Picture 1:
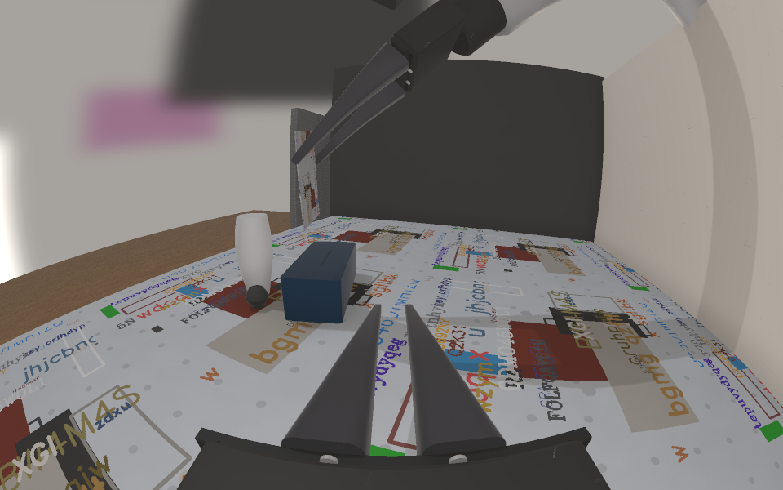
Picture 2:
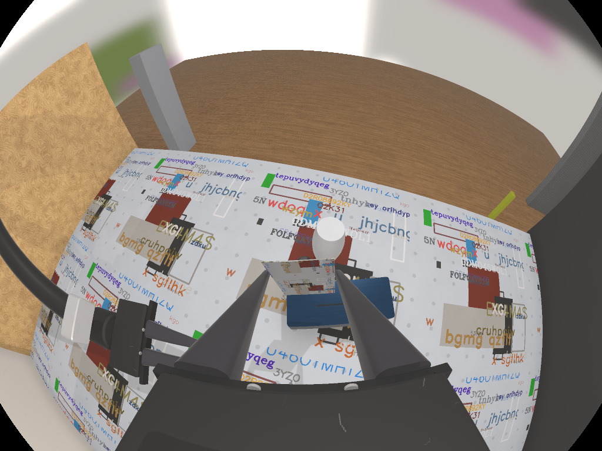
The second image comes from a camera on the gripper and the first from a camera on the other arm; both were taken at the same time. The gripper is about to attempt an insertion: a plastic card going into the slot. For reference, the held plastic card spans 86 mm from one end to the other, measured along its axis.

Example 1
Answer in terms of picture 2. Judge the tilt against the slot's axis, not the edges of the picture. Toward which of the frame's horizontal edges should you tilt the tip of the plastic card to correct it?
Toward the top edge
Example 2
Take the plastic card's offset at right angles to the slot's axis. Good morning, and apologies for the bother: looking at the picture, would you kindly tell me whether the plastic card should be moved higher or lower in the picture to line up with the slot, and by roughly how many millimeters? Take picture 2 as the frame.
Lower, by 3.5 mm
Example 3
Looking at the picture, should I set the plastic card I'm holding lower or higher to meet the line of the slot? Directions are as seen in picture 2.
lower
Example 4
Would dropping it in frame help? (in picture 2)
Yes
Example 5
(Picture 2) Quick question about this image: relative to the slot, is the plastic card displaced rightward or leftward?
It's displaced leftward.
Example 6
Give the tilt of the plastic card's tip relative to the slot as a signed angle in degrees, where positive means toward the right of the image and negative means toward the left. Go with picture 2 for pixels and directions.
+7°
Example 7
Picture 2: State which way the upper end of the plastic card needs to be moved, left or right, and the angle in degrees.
Right, 7 degrees
